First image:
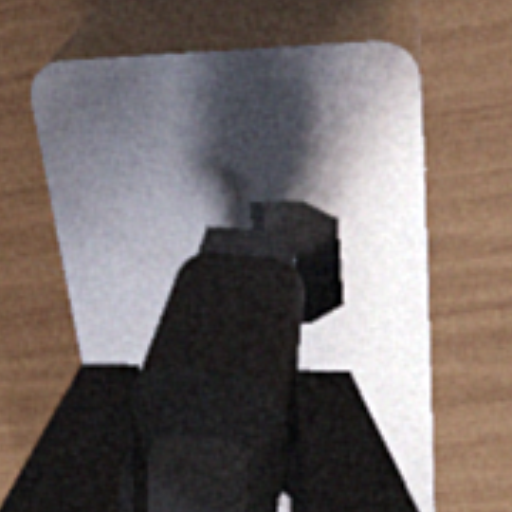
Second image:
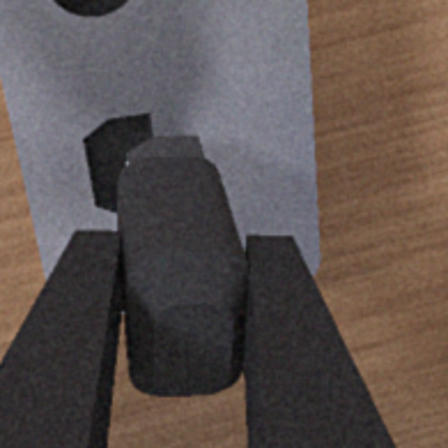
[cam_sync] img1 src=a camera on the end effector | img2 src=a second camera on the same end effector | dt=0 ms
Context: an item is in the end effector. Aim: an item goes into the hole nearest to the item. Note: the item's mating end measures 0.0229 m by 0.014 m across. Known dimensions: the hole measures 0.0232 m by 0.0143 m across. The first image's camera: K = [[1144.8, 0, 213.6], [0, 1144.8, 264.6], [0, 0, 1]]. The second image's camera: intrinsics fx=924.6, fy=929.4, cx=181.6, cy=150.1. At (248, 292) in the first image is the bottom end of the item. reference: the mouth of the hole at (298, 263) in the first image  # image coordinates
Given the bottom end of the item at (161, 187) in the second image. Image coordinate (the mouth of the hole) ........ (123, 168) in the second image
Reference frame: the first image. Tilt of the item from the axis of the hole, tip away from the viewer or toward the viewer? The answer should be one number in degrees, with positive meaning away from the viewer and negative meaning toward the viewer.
0
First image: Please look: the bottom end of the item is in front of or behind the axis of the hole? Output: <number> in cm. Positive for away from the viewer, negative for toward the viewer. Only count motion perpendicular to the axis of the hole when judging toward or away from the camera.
0.2
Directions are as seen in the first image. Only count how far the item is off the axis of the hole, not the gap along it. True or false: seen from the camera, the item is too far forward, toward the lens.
False
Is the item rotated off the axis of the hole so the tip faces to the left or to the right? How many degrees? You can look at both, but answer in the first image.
0°
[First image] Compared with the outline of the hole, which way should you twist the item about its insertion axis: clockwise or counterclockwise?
Twist it counterclockwise.
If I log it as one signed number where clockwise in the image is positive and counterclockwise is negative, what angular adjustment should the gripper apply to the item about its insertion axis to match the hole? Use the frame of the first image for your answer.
-8°
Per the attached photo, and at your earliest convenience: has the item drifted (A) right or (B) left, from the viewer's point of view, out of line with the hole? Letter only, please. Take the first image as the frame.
B
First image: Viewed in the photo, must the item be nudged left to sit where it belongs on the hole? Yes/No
No
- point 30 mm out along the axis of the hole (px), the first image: (279, 363)
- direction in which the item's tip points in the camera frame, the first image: [0.15, -0.47, 0.87]
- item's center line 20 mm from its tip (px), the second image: (172, 242)
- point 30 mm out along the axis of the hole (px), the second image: (133, 248)
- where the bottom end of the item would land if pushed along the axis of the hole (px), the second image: (156, 163)
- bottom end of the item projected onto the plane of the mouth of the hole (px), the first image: (256, 263)
